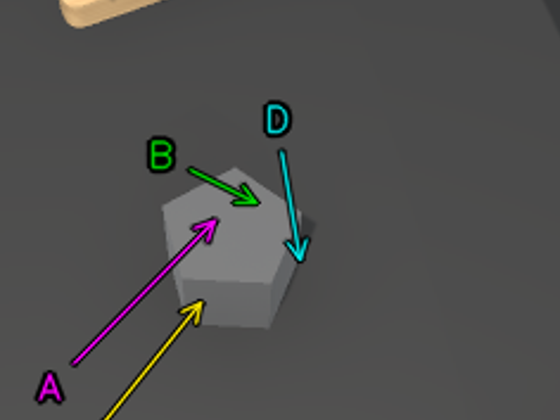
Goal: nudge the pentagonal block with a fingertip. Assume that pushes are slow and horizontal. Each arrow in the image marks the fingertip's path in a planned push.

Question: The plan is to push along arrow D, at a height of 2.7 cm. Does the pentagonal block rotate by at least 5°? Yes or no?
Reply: Yes
